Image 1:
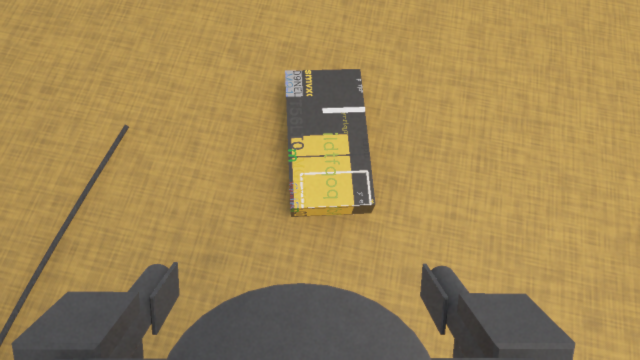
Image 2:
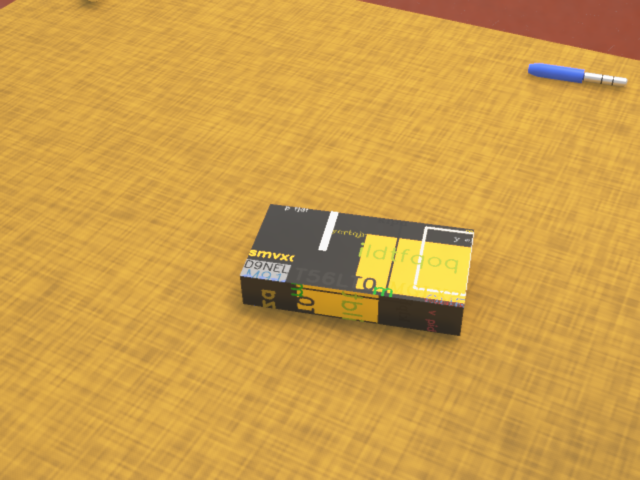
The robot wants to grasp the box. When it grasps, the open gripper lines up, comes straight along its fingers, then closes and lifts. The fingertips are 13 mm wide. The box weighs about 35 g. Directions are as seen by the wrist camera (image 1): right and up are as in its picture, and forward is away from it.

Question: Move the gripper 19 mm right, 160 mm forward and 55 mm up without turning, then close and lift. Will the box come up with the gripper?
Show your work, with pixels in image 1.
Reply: Open fingertips: (274, 154) and (397, 156)
Their height above the table: 22 mm
Way in: clear.
The fingers overlap it by 3 mm from their tips.
Width at the pads: 59 mm
Once gripped, the pads press on it about 10° from head-on.
Weight: about 35 g
Center of mass: (327, 140)
The pads can hold that.
Answer: Yes
